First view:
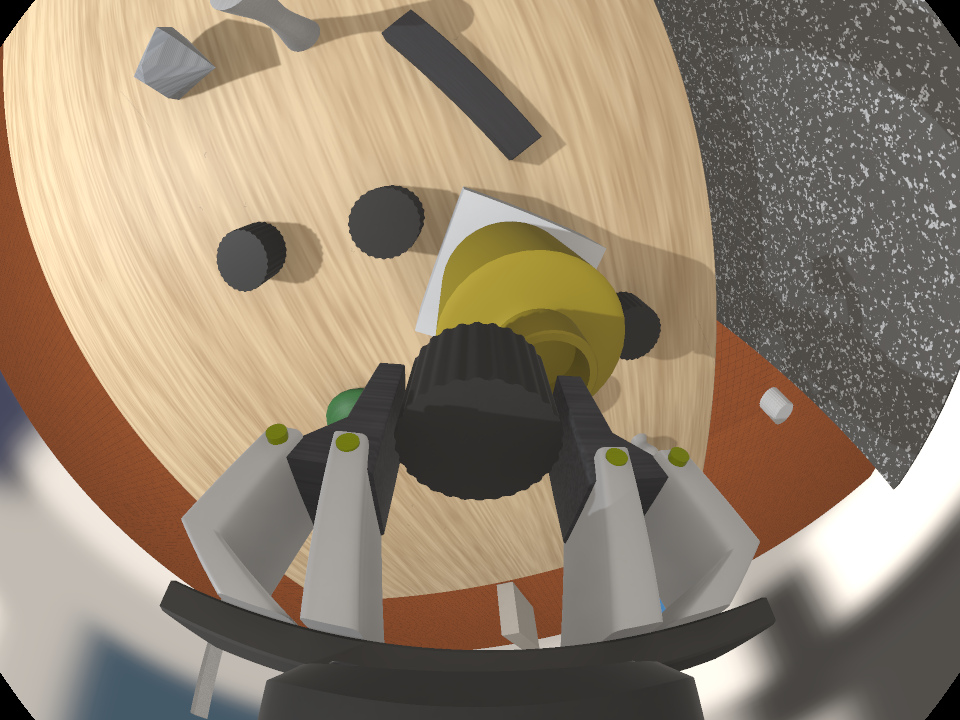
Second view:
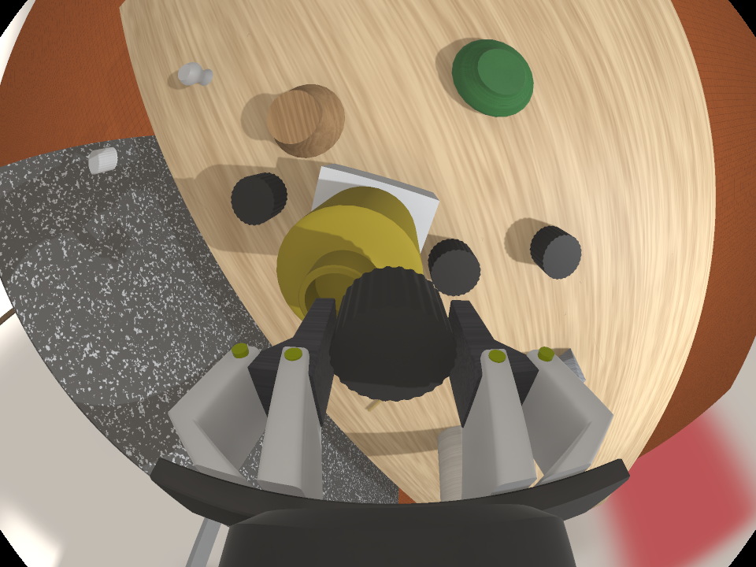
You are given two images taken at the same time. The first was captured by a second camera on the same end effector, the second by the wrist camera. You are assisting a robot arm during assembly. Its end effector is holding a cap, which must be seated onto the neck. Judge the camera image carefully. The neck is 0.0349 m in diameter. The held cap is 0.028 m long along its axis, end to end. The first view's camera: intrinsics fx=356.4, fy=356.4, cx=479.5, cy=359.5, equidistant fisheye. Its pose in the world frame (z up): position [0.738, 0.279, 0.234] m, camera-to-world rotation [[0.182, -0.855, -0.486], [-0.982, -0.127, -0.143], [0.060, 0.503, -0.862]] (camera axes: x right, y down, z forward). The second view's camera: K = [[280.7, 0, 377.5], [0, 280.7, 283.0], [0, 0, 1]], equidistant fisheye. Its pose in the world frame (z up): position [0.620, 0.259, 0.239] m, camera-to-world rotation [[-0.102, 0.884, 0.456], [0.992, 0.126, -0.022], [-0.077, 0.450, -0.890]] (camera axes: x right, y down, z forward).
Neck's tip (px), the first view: x=547, y=380
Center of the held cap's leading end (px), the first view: x=478, y=383
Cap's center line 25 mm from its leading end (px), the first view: x=478, y=441
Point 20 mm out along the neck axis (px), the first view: x=563, y=420
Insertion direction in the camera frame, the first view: [-0.06, -0.50, 0.86]
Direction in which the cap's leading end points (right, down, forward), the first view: [-0.01, -0.50, 0.86]
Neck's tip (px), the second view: x=337, y=304
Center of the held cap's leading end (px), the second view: x=391, y=313
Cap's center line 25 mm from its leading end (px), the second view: x=393, y=355
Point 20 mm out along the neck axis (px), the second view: x=326, y=333
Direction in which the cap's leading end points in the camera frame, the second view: [0.02, -0.45, 0.89]
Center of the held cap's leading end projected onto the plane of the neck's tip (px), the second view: x=392, y=308
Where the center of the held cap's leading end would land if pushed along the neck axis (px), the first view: x=477, y=376

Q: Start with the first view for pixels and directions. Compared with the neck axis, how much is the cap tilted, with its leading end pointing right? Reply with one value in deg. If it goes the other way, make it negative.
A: 3

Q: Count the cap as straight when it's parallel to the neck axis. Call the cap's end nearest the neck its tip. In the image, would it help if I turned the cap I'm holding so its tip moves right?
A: No

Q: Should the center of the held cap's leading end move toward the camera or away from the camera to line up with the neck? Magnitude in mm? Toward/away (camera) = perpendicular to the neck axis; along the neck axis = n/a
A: Away, 7.9 mm

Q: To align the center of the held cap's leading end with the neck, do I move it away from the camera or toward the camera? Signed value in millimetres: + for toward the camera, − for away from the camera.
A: -7.9

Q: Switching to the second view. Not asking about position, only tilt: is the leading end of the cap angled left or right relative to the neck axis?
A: Left

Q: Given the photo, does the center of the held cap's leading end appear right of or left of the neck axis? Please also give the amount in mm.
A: Right, 22.1 mm
